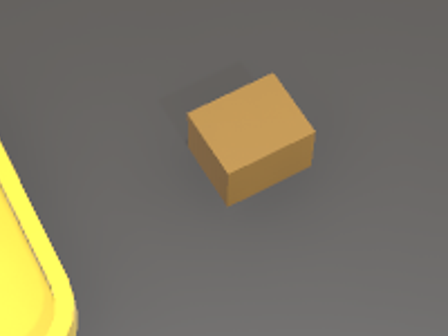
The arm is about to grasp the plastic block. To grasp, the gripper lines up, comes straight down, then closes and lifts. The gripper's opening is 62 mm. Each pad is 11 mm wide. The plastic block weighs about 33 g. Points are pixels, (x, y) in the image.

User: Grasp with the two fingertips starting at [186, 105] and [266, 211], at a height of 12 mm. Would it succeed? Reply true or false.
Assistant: true
